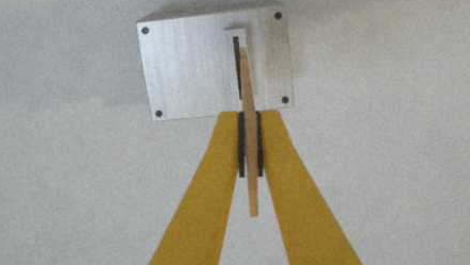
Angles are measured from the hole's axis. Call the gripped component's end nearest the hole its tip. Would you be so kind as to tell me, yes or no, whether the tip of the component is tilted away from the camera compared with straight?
No
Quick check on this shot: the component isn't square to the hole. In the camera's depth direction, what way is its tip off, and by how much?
Toward the camera, 4°
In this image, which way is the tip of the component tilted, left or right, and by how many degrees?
Right, 2 degrees
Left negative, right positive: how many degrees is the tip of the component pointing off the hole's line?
2°
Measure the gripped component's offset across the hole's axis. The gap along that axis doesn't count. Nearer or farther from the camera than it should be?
nearer
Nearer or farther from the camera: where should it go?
farther
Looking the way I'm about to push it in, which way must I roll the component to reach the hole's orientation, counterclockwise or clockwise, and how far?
Counterclockwise, 4°.
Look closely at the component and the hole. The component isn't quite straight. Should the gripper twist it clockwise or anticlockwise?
anticlockwise
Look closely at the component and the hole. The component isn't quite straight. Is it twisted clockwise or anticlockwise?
clockwise
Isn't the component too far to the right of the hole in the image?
Yes
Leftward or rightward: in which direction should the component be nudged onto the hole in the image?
Leftward
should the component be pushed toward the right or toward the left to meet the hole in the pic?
toward the left
